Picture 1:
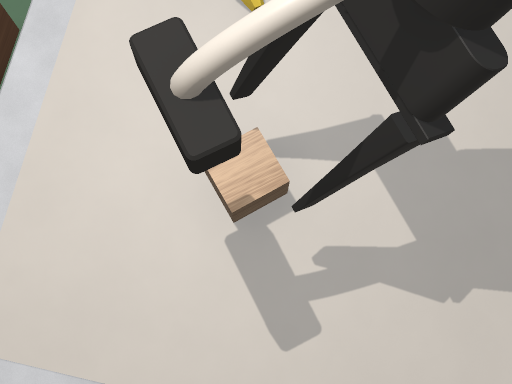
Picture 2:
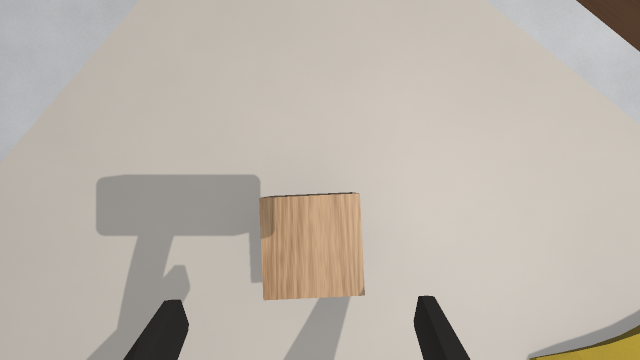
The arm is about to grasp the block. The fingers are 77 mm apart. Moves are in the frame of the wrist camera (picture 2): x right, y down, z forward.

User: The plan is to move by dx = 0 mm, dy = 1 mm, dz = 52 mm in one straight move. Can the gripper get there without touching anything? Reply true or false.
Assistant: true

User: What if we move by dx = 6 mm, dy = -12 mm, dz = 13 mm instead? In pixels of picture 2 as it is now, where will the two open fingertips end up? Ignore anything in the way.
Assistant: (215, 264) and (419, 260)

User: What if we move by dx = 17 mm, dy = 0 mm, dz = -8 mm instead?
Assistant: (228, 323) and (477, 319)

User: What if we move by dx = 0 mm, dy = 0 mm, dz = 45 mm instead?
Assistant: (226, 272) and (386, 269)

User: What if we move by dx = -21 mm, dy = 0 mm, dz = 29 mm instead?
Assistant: (165, 283) and (345, 280)
